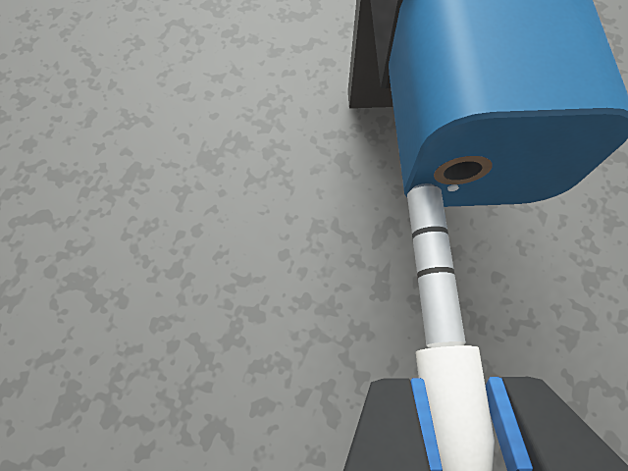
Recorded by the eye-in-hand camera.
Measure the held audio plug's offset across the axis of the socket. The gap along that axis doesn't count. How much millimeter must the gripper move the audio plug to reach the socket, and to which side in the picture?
7.4 mm to the right
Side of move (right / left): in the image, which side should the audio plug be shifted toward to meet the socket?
Right
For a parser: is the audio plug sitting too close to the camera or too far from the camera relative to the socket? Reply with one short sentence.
It is too far from the camera.
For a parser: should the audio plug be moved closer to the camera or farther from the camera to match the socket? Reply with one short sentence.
It should be moved closer to the camera.
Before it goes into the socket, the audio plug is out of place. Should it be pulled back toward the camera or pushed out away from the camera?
Pulled back
